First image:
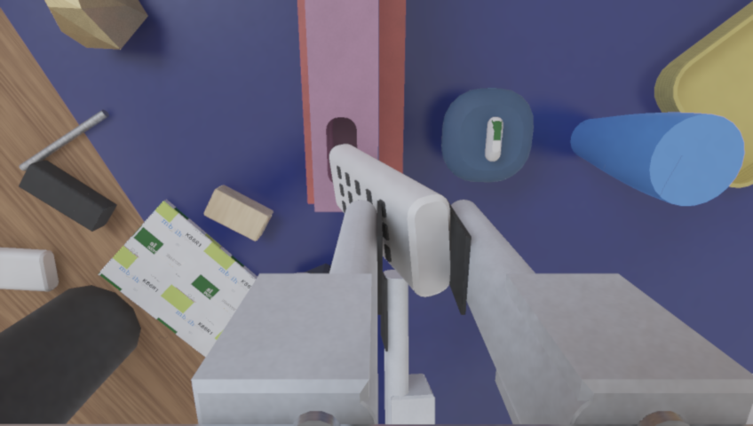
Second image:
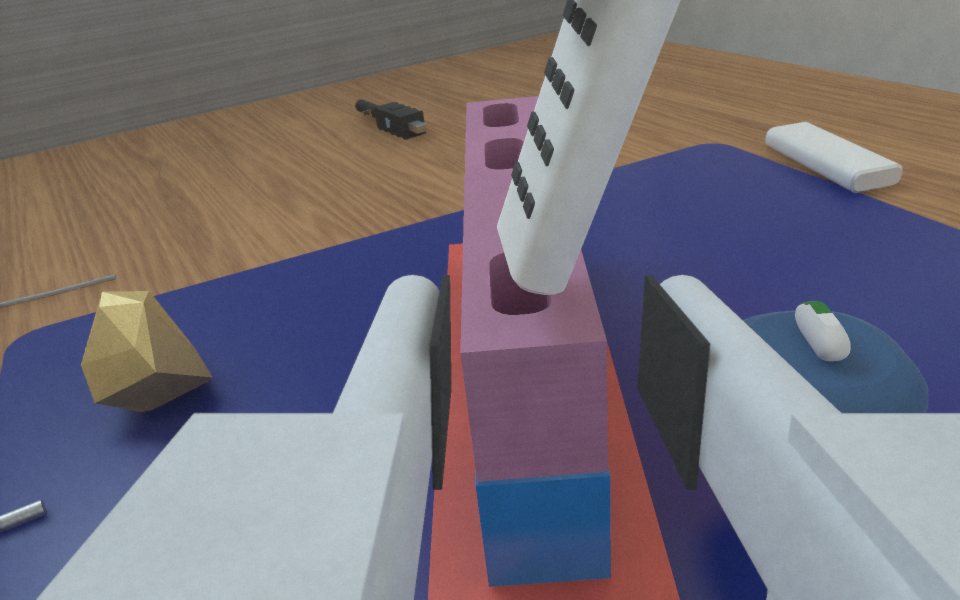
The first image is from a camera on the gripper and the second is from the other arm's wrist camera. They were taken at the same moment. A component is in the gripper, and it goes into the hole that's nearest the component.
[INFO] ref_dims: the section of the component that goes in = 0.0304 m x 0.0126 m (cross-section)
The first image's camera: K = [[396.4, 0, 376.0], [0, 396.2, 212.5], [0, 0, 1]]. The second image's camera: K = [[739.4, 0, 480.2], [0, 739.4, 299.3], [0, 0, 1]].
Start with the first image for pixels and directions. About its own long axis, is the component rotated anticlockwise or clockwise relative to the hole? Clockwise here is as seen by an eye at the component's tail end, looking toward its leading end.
anticlockwise
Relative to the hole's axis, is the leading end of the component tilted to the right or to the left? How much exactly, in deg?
left, 21°
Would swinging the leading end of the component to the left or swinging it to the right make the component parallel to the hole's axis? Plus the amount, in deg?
right, 21°
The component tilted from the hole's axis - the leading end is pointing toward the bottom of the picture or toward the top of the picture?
up
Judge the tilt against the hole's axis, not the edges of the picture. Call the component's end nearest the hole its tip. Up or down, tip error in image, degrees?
Up 3°
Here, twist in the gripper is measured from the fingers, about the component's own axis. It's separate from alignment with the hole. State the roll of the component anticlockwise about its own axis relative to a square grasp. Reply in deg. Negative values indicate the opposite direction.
7
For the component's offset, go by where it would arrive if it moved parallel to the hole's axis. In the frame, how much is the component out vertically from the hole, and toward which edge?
10 mm, toward the bottom edge
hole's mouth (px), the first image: [342, 152]
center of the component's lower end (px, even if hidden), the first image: [345, 177]
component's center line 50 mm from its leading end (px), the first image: [386, 211]
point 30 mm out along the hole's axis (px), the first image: [335, 162]
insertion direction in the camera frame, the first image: [0.00, -0.29, 0.96]
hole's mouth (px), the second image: [519, 280]
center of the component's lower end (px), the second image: [527, 260]
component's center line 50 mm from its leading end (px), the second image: [605, 44]
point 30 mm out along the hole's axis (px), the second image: [510, 165]
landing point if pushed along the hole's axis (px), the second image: [530, 299]
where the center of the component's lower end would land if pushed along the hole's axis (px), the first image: [347, 172]
